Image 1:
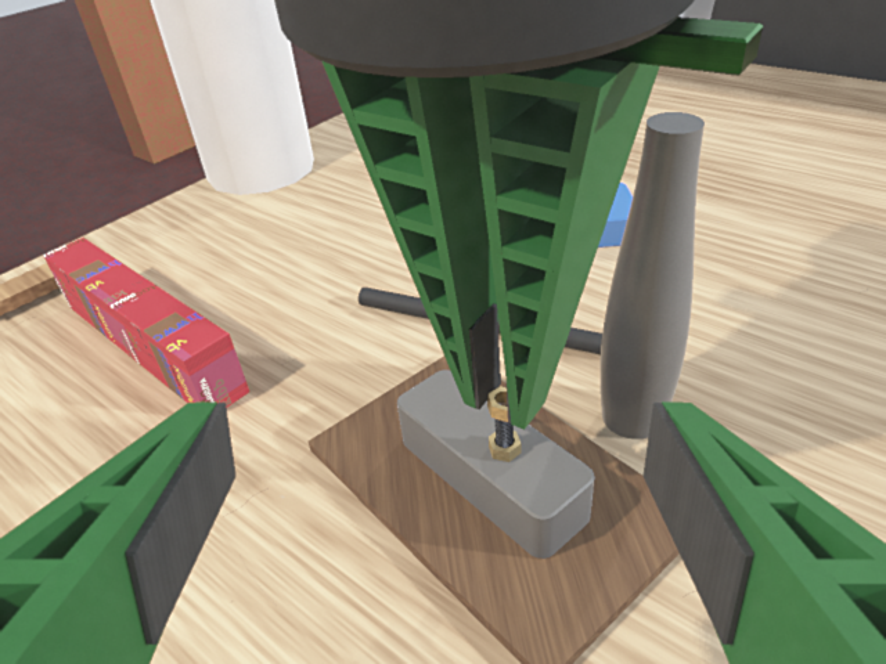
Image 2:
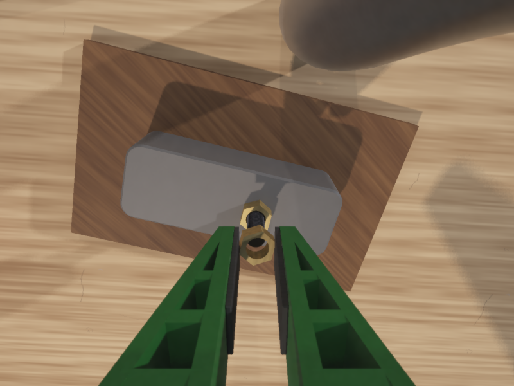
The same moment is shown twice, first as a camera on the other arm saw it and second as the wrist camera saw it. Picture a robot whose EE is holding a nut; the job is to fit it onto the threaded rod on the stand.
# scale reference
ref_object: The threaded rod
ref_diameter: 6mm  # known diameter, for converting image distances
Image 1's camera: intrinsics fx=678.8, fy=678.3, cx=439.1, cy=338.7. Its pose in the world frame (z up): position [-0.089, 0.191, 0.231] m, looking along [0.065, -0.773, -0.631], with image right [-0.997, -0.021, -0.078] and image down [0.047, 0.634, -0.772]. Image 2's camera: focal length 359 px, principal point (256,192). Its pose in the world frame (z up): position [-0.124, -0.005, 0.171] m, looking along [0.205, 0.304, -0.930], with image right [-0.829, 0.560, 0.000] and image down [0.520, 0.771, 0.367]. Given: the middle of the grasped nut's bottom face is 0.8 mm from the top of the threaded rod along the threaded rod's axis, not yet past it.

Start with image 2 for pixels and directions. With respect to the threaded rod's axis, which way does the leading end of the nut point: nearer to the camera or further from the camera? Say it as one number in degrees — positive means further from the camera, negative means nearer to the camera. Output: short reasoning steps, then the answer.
Leading end at (255,241)
10 mm back along its center line: (259,256)
If it were straight, that would be at (255,259)
The difference has a component of 2.0 px nearer to the camera
At about 3.16 px/mm, that's 2.0 / 3.16 = 0.6 mm
Its back end leans asin(0.6 / 10) = 3° that way, so its leading end points further from the camera
Answer: 3

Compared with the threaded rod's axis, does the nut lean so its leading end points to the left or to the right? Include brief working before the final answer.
Leading end at (255,241)
10 mm back along its center line: (259,256)
If it were straight, that would be at (255,259)
The difference has a component of 3.7 px to the right
At about 3.65 px/mm, that's 3.7 / 3.65 = 1.0 mm
Its back end leans asin(1.0 / 10) = 6° that way, so its leading end points to the left
Answer: Left

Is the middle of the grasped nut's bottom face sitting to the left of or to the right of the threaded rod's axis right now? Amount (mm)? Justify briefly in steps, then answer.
Leading end at (255,241), threaded rod at (255,239)
Gap along the axis ≈ 0.8 mm
Pushed straight on, it lands at (255,239)
Its miss has a component of 0.1 px to the right
Scale that way ≈ 3.31 px/mm
Offset = 0.1 / 3.31 = 0.0 mm
Answer: 0.0 mm
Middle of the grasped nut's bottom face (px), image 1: (503,410)
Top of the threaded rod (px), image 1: (503,411)
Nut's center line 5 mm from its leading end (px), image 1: (505,398)
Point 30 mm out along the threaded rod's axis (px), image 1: (501,338)
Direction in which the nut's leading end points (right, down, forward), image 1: [-0.04, 0.77, 0.64]
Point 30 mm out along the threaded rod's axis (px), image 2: (255,304)
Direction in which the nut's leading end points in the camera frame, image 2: [-0.10, -0.30, 0.95]
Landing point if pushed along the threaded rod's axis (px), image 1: (503,411)
